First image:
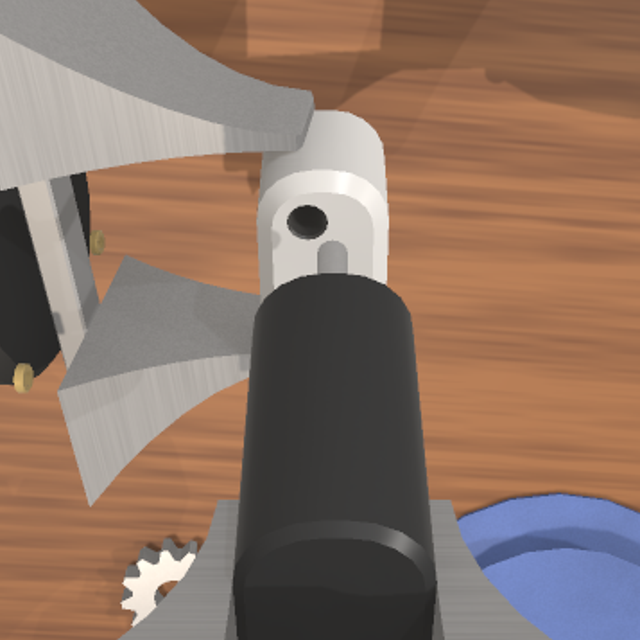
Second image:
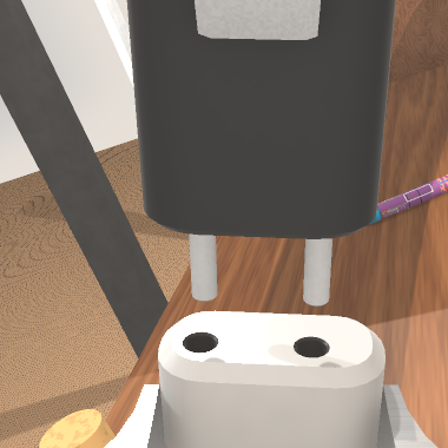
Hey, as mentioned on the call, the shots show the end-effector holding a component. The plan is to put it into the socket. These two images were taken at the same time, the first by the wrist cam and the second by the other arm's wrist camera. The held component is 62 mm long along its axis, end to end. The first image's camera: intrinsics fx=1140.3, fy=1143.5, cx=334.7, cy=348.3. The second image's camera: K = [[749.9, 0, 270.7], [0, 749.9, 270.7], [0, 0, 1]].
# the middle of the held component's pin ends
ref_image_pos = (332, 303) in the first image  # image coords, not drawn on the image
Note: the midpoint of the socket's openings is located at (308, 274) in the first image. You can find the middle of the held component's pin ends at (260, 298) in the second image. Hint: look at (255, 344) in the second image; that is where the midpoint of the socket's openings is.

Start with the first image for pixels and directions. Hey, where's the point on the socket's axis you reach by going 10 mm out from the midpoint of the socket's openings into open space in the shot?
(307, 313)
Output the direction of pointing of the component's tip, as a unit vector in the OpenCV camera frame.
[-0.01, -0.63, 0.77]
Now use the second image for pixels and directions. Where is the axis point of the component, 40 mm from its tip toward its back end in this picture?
(261, 62)
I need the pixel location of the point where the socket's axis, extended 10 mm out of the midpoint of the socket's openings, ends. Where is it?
(255, 294)
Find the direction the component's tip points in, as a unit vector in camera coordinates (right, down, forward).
[-0.01, 0.87, 0.49]
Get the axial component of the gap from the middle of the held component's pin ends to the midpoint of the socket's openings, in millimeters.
6.9 mm
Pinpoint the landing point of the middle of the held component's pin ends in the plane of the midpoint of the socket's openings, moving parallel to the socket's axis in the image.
(260, 332)
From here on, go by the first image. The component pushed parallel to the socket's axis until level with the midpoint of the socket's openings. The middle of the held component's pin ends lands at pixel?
(332, 276)
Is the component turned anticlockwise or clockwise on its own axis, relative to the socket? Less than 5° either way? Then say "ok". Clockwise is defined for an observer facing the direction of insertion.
ok
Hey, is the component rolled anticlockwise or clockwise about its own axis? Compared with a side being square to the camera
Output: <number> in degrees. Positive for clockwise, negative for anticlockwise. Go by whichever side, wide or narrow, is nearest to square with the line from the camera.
0.2
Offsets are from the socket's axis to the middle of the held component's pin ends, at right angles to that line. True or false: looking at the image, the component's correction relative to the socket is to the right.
False
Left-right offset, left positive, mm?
-3.8 mm
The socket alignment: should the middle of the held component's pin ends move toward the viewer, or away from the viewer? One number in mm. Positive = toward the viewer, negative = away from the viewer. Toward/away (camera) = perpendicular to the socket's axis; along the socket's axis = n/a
0.4
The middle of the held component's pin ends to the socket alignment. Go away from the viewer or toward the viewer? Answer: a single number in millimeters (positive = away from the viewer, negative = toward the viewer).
-0.4
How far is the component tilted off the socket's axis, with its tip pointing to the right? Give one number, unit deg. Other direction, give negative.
-0.2
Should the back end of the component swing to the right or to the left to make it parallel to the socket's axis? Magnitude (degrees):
left, 0.2°
